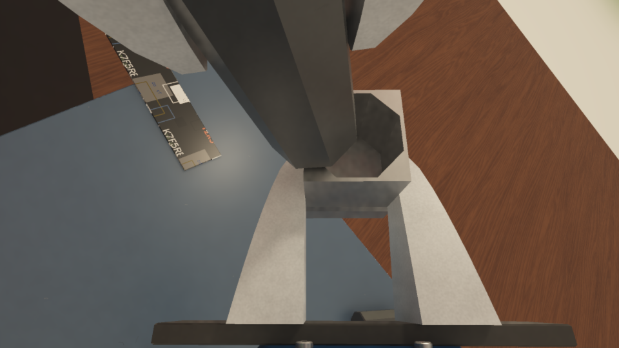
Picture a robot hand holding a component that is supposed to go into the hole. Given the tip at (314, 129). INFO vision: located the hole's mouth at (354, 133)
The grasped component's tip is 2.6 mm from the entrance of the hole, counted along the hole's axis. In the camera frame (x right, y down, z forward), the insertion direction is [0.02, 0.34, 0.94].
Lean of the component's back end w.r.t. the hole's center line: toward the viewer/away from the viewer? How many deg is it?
Toward, 2 degrees
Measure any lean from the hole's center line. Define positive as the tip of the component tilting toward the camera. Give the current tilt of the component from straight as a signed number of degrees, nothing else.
-2
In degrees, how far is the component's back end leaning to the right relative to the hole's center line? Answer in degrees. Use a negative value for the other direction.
-10
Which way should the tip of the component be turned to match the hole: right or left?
Left
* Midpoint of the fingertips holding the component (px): (277, 50)
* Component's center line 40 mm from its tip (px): (280, 43)
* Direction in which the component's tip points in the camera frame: [0.20, 0.33, 0.92]
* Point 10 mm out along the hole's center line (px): (358, 118)
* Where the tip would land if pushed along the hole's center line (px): (314, 133)
